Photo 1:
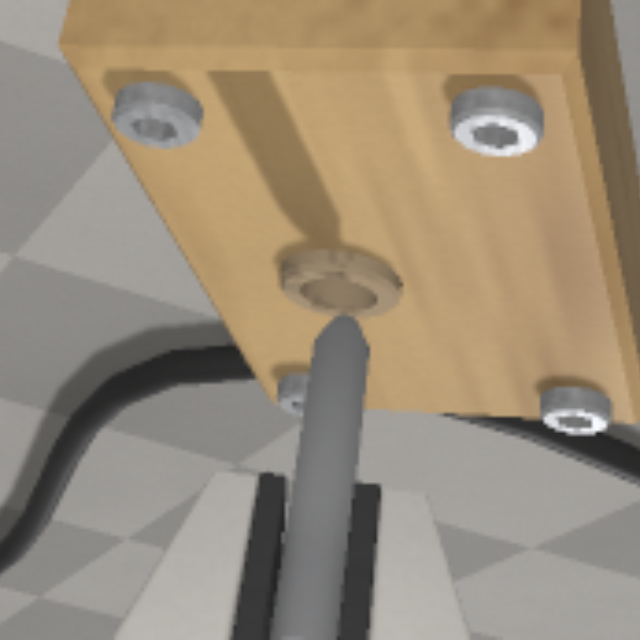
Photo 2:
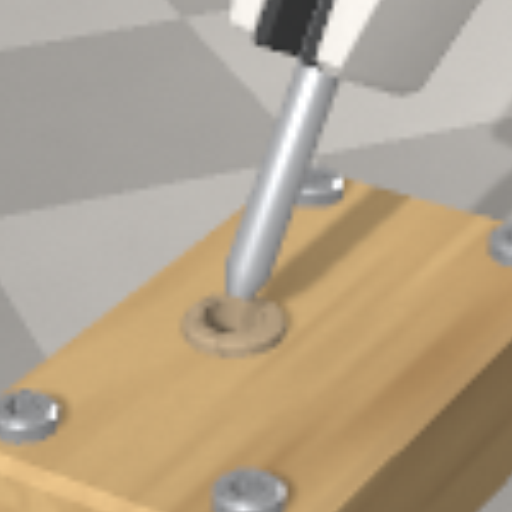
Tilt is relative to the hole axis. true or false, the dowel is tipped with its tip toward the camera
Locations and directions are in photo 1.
false

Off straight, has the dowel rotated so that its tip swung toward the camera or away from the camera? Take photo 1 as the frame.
Away from the camera

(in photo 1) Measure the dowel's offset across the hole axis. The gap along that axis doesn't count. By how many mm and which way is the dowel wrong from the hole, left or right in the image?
0.7 mm right

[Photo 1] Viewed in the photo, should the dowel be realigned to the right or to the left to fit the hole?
Left
